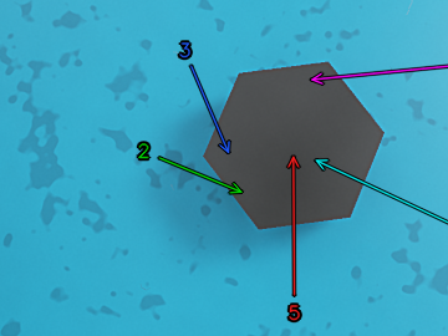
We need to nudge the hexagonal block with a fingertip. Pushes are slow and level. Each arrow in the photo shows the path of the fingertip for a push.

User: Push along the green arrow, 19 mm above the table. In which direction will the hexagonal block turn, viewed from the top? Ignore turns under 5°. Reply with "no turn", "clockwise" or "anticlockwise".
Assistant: anticlockwise
